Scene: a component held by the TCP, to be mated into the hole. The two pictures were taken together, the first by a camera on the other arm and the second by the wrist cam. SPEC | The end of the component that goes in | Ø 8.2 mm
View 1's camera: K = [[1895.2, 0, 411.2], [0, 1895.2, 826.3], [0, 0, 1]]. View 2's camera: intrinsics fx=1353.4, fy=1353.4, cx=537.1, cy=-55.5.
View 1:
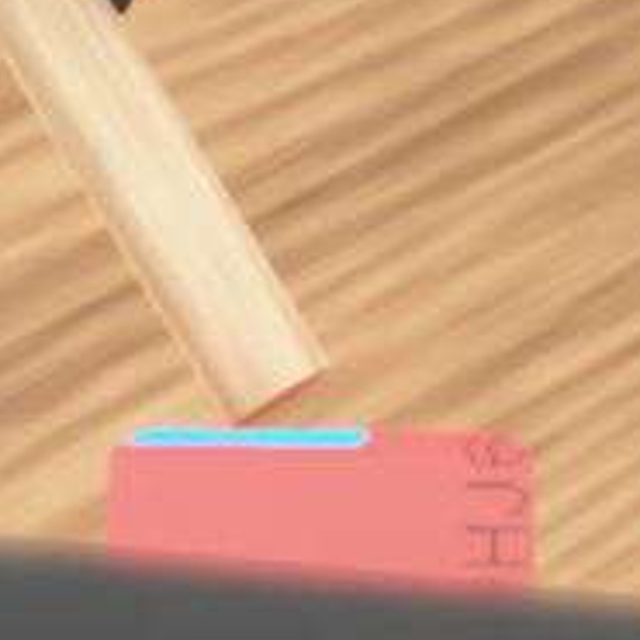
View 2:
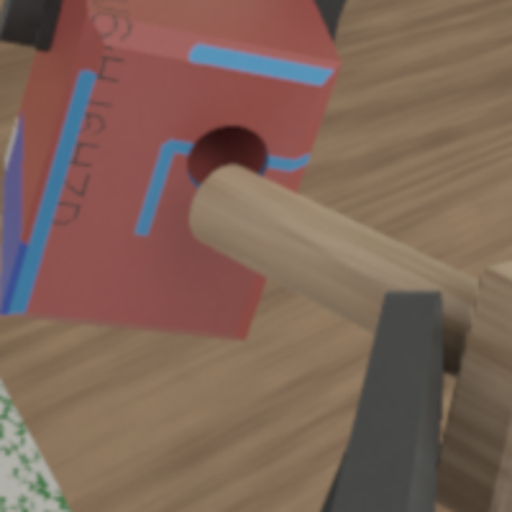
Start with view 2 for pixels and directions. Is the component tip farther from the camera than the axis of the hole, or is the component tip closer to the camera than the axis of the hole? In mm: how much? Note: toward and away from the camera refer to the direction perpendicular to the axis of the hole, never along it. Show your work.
View 2: tip at (222, 204), hole at (227, 161)
View 1: tip at (281, 399), hole at (267, 474)
Let g be the gap along the axis, d the offset away from view 2's camera, and s the offset to the right in view 2
s ≈ -1.5 mm
In view 2 it looks 3.9 mm out along the axis: 0.51 g + 0.86 d + 0.01 s = 3.9
In view 1 it looks 5.1 mm out along the axis: 0.96 g - 0.24 d + 0.11 s = 5.1
Solving: g = 5.8 mm, d = 1.1 mm
Final answer: farther, 1.1 mm
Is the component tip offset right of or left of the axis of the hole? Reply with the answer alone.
left
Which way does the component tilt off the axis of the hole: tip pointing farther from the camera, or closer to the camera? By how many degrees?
closer, 5°
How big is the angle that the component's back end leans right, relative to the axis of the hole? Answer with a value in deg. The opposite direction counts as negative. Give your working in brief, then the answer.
Tip at (222, 204)
30 mm back along its center line: (452, 321)
If it were straight, that would be at (267, 399)
The difference has a component of 202.6 px right
At about 12.15 px/mm, that's 202.6 / 12.15 = 16.7 mm
Its back end leans asin(16.7 / 30) = 34° that way, so its tip points left
Final answer: 34
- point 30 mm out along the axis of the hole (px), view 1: (272, 52)
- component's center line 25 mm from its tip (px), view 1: (86, 78)
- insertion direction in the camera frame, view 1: [-0.01, 1.00, -0.09]
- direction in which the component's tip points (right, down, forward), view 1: [0.52, 0.84, 0.12]
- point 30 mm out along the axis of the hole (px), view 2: (272, 337)
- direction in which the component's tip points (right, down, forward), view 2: [-0.80, -0.24, 0.55]
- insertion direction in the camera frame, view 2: [-0.33, -0.35, 0.88]
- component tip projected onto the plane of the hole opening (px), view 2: (215, 175)
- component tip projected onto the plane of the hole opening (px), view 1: (280, 481)
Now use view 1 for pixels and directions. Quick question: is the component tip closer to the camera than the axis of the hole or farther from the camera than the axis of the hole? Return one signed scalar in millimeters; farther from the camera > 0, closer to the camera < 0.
1.7
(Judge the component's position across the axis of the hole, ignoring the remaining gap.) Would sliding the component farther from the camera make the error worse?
Yes
